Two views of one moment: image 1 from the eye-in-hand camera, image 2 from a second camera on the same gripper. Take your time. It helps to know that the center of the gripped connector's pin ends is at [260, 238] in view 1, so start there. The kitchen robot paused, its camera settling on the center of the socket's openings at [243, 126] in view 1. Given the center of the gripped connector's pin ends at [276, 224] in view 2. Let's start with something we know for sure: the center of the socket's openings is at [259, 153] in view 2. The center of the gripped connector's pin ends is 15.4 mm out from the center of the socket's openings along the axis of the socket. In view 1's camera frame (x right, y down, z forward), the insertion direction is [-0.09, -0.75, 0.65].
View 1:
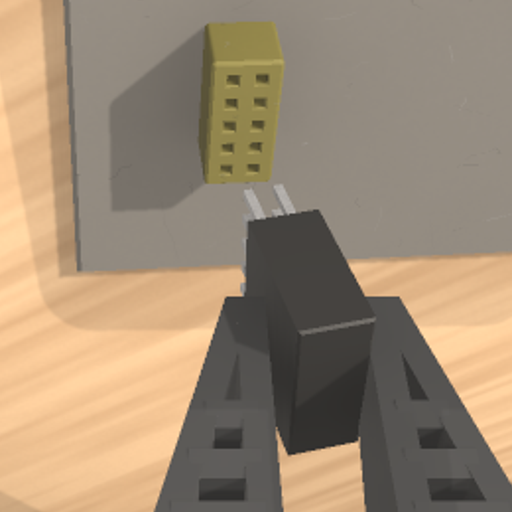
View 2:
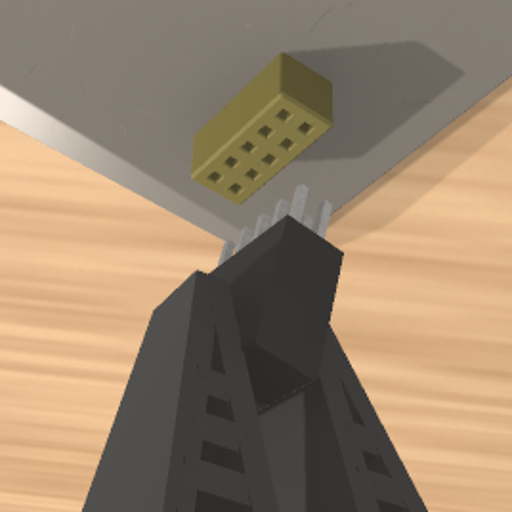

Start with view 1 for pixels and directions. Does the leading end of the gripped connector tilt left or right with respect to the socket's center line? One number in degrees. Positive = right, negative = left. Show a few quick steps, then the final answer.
Leading end at [260, 238]
20 mm back along its center line: [315, 357]
If it were straight, that would be at [286, 373]
The difference has a component of 31.0 px right
At about 9.53 px/mm, that's 31.0 / 9.53 = 3.3 mm
Its back end leans asin(3.3 / 20) = 9° that way, so its leading end points left
Answer: -9
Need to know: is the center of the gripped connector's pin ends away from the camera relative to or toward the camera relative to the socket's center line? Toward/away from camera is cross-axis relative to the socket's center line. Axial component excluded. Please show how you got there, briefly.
View 1: leading end at [260, 238], socket at [243, 126]
View 2: leading end at [276, 224], socket at [259, 153]
Let g be the gap along the axis, d the offset away from view 1's camera, and s the offset to the right in view 1
s ≈ -0.6 mm
In view 1 it looks 13.1 mm out along the axis: 0.65 g + 0.76 d = 13.1
In view 2 it looks 8.3 mm out along the axis: 0.69 g - 0.65 d - 0.31 s = 8.3
Solving: g = 15.5 mm, d = 4.0 mm
Answer: away
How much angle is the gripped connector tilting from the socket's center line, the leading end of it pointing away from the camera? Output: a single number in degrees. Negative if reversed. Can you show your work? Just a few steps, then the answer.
If it were straight, the gripped connector would be seen about 46° from end-on
It's seen about 43° from end-on
Its back end leans 46 - 43 = 3° toward the camera, so its leading end points away from the camera
Answer: 3
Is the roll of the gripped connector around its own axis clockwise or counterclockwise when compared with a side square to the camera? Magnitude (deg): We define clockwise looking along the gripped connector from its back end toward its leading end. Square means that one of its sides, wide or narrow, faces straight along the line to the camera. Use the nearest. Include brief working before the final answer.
Across its leading end, its midline runs from [241, 242] to [278, 235]
Square to the camera, that would run from [242, 247] to [278, 230]
So it's rolled about 21° clockwise
Answer: clockwise, 21°
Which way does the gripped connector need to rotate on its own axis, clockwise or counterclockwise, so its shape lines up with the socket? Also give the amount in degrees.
clockwise, 2°
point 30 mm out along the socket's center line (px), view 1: [279, 309]
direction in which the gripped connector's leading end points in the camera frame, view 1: [-0.23, -0.67, 0.71]
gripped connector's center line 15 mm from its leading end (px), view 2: [251, 321]
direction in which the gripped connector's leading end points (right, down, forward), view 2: [0.28, -0.76, 0.59]
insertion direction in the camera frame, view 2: [0.10, -0.79, 0.61]
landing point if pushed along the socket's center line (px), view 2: [277, 135]
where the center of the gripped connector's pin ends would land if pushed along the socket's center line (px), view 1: [243, 151]
